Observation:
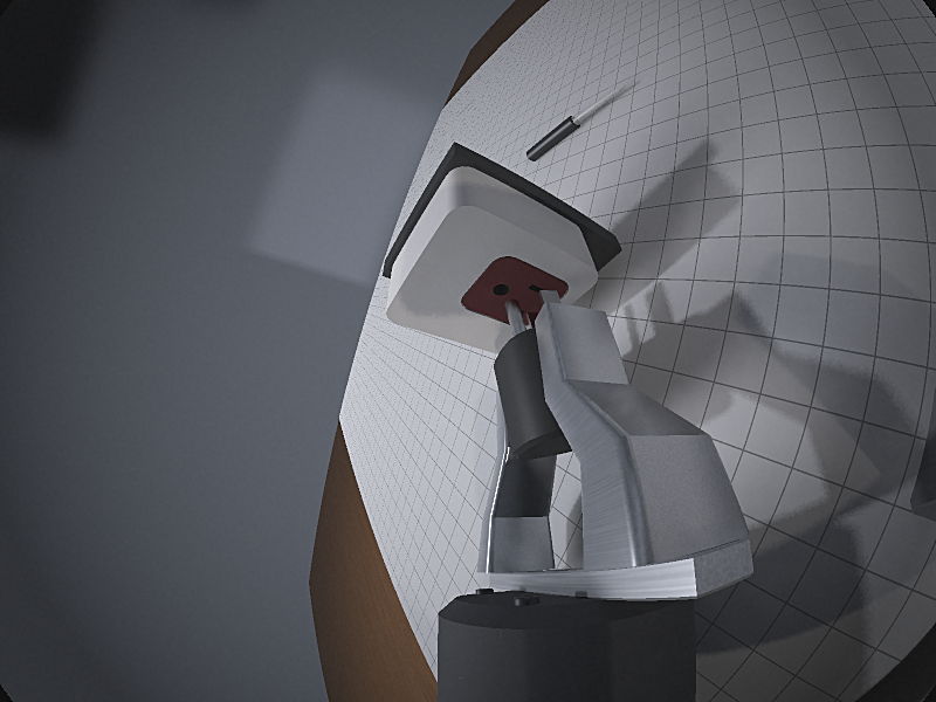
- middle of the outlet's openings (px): [515, 295]
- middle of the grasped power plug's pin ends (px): [527, 302]
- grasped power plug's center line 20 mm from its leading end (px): [542, 353]
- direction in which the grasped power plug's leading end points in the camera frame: [-0.17, -0.87, 0.47]
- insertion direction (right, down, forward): [-0.04, -0.84, 0.55]
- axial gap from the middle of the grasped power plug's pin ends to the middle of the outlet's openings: 2.7 mm
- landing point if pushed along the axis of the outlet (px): [526, 296]
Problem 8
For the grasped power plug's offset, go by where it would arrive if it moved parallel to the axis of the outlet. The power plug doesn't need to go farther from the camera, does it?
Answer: No, it doesn't.
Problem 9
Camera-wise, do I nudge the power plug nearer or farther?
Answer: nearer
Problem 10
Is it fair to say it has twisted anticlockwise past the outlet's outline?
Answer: Yes
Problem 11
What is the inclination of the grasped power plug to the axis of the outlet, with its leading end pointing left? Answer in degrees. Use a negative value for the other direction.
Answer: 6
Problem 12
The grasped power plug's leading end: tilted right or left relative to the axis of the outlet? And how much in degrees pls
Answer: 6° left
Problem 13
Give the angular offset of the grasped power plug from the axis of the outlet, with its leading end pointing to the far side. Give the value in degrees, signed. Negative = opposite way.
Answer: -7
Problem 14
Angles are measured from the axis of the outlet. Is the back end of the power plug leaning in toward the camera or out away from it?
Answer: away
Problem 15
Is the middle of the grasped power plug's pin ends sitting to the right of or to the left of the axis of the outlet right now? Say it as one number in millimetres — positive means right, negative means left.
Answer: 3.7
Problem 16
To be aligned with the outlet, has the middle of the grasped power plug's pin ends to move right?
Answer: no
